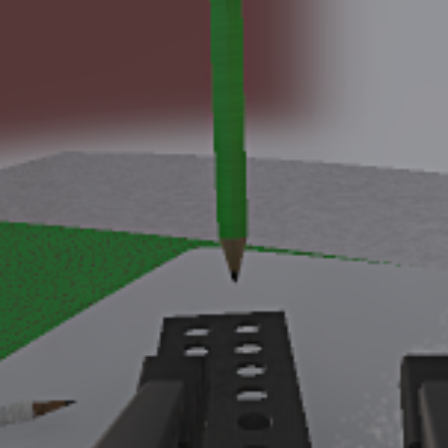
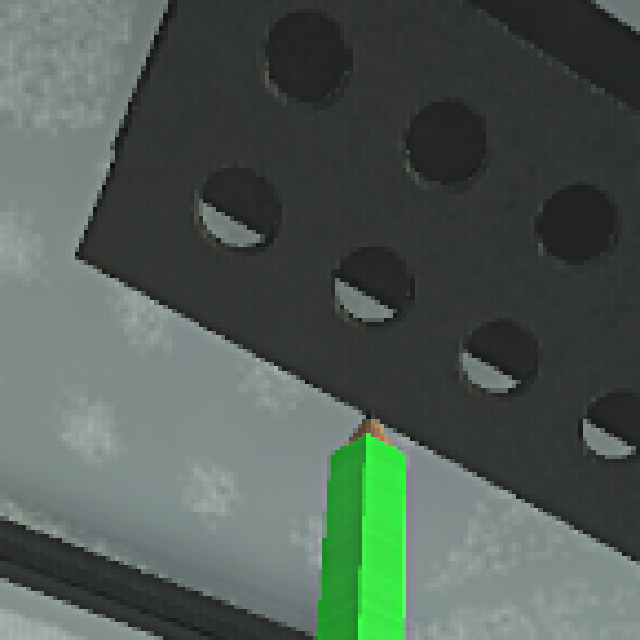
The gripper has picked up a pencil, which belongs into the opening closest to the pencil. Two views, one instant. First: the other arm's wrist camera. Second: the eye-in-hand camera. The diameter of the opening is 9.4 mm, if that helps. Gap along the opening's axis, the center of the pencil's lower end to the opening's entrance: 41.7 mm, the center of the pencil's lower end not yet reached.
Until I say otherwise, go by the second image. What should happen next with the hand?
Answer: Shift the pencil 0.003 m away from the camera. Then guide it straight in.
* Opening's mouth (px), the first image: [254, 421]
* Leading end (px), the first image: [235, 282]
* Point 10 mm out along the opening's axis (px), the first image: [252, 389]
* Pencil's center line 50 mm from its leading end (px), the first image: [228, 88]
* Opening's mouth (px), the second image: [372, 287]
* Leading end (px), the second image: [370, 417]
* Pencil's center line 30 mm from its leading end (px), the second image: [364, 564]
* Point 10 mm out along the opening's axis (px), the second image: [370, 322]
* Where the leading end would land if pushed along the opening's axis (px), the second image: [377, 260]
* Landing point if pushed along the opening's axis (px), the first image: [243, 423]

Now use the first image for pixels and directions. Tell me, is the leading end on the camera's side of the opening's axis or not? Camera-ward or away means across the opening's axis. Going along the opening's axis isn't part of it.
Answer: Yes
